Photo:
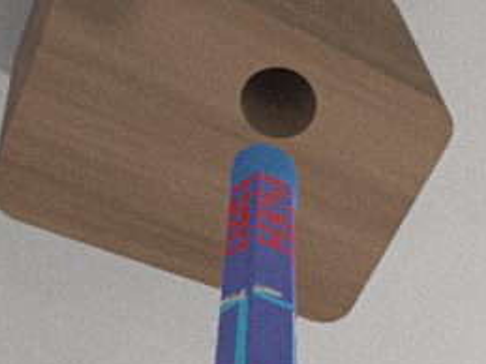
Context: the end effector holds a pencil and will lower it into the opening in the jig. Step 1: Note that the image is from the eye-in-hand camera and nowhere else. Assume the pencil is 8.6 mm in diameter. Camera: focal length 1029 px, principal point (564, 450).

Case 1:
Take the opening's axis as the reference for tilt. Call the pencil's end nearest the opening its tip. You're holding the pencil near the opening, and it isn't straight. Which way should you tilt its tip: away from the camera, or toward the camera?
toward
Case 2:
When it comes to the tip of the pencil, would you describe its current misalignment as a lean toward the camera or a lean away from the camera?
Away
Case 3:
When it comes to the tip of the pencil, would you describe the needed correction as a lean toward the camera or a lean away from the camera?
Toward
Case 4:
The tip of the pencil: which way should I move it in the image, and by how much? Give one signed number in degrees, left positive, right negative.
5°
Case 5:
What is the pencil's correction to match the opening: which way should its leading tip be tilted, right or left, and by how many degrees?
Left, 5 degrees
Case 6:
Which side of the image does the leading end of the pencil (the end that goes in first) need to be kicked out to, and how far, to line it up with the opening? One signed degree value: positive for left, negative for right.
5°
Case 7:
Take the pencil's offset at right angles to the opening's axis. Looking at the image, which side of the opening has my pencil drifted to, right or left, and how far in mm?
Left, 3.9 mm
